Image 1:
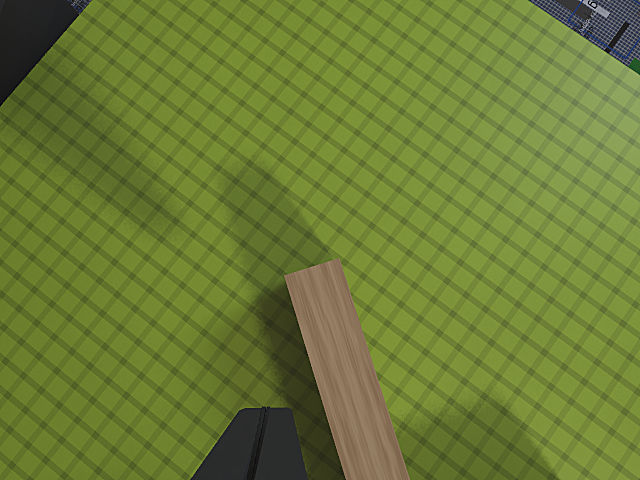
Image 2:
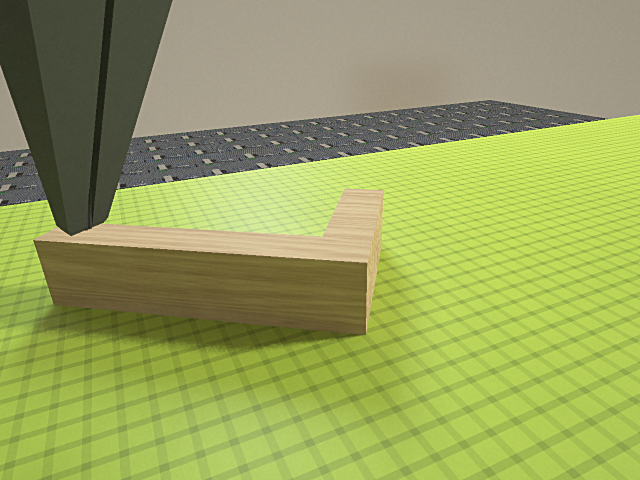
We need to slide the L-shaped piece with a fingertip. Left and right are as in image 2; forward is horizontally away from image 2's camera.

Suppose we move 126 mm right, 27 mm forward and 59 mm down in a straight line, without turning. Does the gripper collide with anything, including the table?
Yes
